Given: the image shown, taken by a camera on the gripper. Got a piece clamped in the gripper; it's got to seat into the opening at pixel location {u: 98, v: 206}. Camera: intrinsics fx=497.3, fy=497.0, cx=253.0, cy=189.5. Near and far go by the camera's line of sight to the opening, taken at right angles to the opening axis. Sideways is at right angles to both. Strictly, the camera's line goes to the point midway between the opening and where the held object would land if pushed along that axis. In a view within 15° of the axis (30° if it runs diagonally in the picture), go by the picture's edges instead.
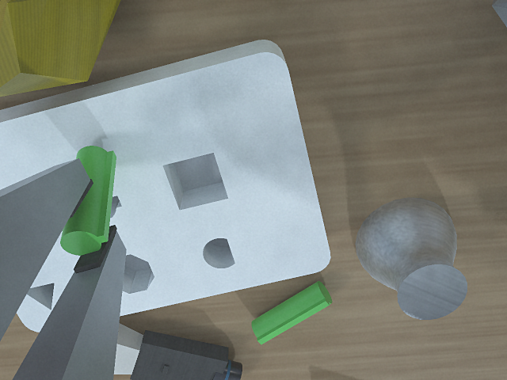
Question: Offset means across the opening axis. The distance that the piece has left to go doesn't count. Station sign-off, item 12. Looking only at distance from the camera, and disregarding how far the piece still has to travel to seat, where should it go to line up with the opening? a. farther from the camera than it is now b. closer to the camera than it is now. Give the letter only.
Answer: a
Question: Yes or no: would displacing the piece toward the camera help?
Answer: No
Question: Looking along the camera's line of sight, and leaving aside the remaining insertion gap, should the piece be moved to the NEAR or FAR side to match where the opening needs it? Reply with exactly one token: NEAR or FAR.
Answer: FAR
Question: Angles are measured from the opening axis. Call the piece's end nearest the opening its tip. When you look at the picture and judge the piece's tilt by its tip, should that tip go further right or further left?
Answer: The tip should go further right.
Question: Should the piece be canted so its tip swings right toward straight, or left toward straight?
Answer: Right
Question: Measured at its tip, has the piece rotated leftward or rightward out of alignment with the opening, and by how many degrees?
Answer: Leftward, 15°
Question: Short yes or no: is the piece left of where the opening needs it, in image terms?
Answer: Yes
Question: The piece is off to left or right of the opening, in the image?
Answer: Left
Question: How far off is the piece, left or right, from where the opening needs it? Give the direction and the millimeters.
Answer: 8.5 mm left
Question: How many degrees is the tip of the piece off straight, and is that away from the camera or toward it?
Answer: 12°, toward the camera
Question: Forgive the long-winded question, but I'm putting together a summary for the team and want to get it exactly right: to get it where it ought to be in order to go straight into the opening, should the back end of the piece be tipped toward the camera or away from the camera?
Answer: Toward
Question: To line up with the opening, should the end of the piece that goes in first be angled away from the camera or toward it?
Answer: away
